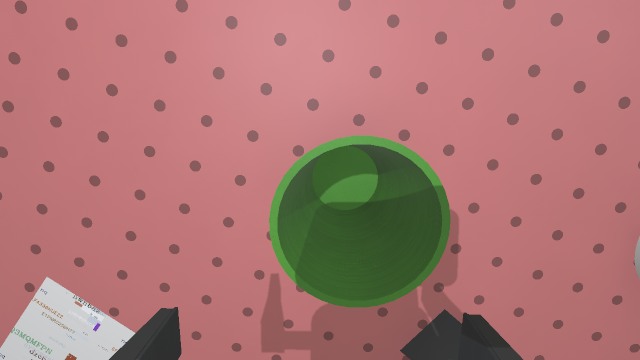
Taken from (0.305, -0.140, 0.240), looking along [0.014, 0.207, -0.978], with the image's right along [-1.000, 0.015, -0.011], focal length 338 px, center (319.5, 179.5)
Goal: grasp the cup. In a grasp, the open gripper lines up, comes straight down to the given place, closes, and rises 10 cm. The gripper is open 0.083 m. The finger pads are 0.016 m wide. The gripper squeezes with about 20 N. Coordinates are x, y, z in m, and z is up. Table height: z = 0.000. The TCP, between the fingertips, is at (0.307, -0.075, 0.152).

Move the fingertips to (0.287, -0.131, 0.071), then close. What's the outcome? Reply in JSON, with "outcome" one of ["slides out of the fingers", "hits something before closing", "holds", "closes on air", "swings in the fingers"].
{"outcome": "slides out of the fingers"}

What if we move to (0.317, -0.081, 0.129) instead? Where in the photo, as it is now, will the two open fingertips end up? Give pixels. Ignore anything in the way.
(175, 276) and (406, 281)

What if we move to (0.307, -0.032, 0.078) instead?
(245, 314) and (400, 317)

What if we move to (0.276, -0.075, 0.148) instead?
(284, 321) and (556, 326)

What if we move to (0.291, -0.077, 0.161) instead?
(223, 343) and (533, 350)
